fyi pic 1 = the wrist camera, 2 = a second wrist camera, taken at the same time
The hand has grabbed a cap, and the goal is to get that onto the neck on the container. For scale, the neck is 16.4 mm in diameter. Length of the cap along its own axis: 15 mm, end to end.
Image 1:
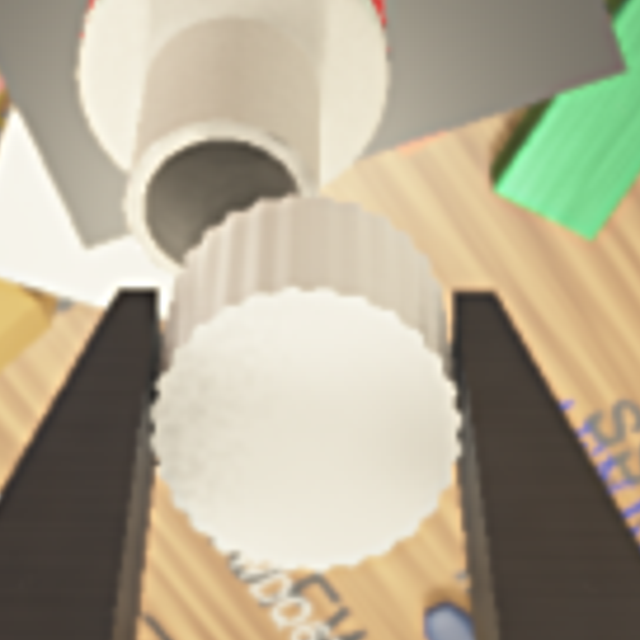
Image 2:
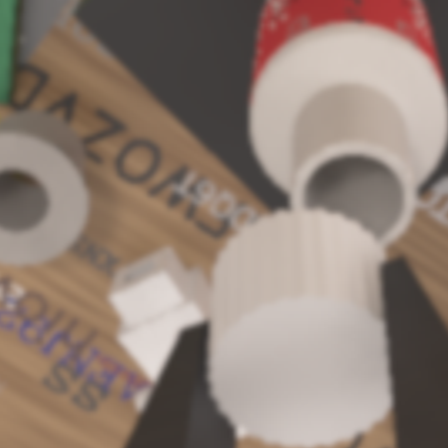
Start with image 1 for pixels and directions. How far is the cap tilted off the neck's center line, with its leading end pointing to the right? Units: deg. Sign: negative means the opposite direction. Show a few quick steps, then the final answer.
Leading end at (306, 325)
10 mm back along its center line: (306, 392)
If it were straight, that would be at (306, 408)
The difference has a component of 1.2 px to the left
At about 14.06 px/mm, that's 1.2 / 14.06 = 0.1 mm
Its back end leans asin(0.1 / 10) = 1° that way, so its leading end points to the right
So: 1
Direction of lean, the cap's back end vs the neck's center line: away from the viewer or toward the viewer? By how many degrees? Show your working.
If it were straight, the cap would be seen about 35° from end-on
It's seen about 27° from end-on
Its back end leans 35 - 27 = 8° toward the viewer, so its leading end points away from the viewer
So: 8 degrees toward
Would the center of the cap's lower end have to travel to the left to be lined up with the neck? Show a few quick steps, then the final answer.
Leading end at (306, 325), neck at (223, 209)
Gap along the axis ≈ 16.0 mm
Pushed straight on, it lands at (306, 211)
Its miss has a component of 83.9 px to the right
Scale that way ≈ 11.95 px/mm
Offset = 83.9 / 11.95 = 7.0 mm
So: yes
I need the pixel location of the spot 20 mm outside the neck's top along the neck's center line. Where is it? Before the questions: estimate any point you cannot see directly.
(211, 354)
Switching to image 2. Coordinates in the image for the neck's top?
(353, 199)
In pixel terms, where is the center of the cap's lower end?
(301, 282)
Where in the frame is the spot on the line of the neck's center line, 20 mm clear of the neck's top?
(358, 284)
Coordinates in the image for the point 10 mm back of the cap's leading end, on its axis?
(305, 340)
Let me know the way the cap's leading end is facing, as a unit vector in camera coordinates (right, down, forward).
[-0.03, -0.42, 0.91]
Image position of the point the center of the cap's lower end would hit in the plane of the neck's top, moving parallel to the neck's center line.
(302, 215)
